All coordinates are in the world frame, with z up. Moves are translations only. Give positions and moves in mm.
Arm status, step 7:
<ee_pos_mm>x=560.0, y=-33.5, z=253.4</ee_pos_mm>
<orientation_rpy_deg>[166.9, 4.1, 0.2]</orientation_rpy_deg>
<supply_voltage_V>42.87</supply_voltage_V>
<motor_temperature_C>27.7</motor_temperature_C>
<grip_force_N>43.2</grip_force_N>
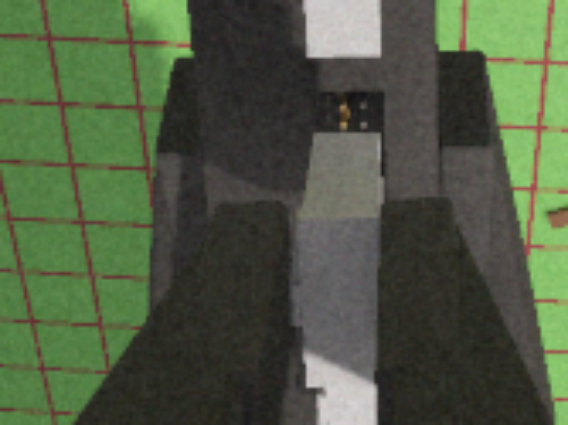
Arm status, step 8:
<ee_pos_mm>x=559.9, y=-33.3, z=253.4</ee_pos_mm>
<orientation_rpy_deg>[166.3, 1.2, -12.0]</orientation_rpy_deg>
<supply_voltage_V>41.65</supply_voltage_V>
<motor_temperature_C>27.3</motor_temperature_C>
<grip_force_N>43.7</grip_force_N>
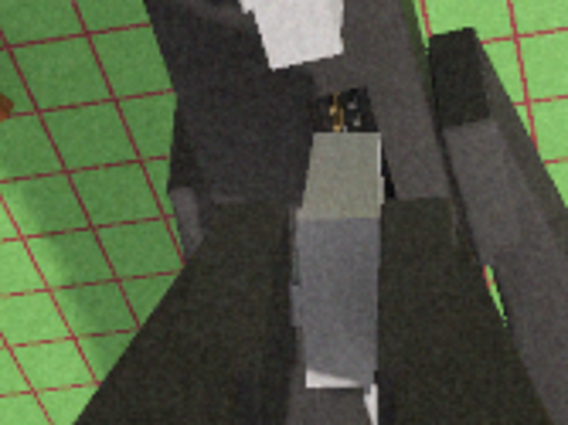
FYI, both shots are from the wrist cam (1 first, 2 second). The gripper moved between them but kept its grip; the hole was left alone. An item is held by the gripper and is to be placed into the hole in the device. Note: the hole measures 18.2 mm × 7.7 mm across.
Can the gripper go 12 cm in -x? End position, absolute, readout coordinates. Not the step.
x=439.9, y=-33.3, z=253.4
